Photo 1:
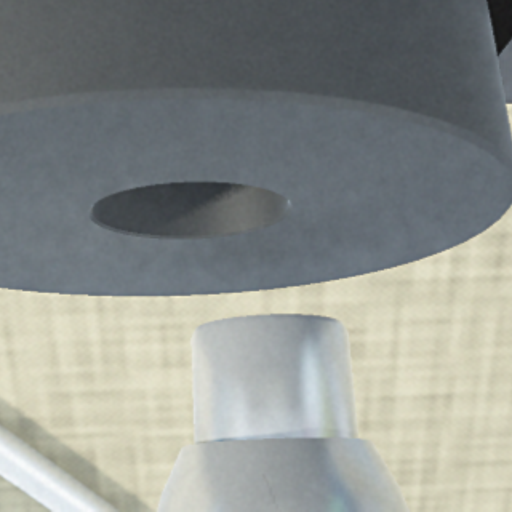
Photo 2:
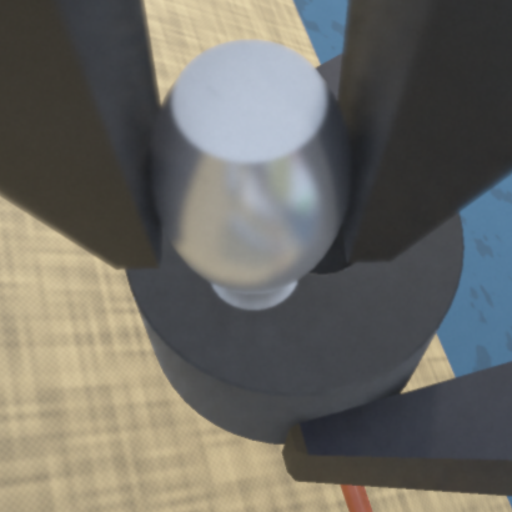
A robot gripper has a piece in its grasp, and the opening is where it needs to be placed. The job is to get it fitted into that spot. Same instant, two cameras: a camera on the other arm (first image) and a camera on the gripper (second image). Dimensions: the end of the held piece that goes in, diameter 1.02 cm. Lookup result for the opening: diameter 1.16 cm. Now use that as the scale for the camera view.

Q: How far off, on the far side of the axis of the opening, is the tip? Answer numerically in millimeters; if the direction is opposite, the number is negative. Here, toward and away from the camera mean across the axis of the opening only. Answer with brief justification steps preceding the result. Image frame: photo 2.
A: Photo 2: tip at [254, 269], opening at [320, 230]
Photo 1: tip at [268, 327], opening at [190, 213]
Let g be the gap along the axis, d the offset away from photo 2's camera, and s the offset to the right in photo 2
s ≈ -7.4 mm
In photo 2 it looks -5.2 mm out along the axis: 0.48 g + 0.88 d + 0.07 s = -5.2
In photo 1 it looks 7.5 mm out along the axis: 0.96 g - 0.1 d - 0.26 s = 7.5
Solving: g = 5.0 mm, d = -8.0 mm
Answer: -8.0
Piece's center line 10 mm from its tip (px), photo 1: [279, 496]
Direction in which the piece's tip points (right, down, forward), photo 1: [-0.02, -0.89, 0.45]
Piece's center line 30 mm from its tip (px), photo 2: [249, 102]
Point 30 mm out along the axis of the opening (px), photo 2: [342, 69]
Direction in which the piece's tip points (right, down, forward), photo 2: [-0.01, 0.48, 0.88]
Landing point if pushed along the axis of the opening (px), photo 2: [254, 287]
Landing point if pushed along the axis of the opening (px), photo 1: [263, 251]
